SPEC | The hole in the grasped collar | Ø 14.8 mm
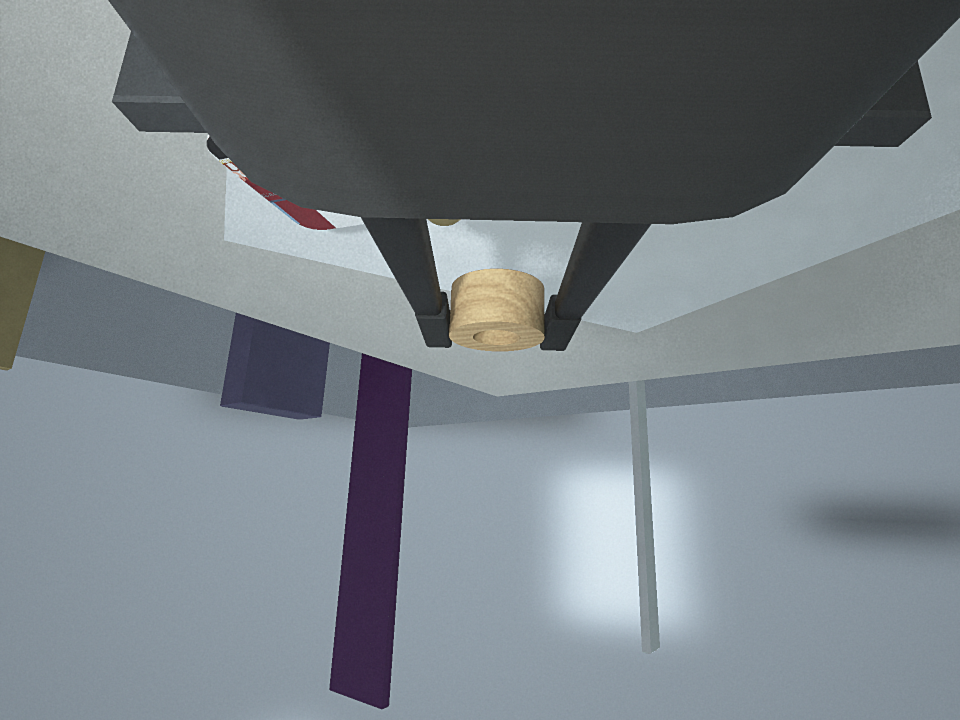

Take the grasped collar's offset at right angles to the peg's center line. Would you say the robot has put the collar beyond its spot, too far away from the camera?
Yes

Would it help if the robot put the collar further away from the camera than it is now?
No

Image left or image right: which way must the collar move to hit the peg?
Image left

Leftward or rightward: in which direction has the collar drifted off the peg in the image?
Rightward

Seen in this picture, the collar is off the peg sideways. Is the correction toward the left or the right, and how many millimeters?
Toward the left, 18.3 mm
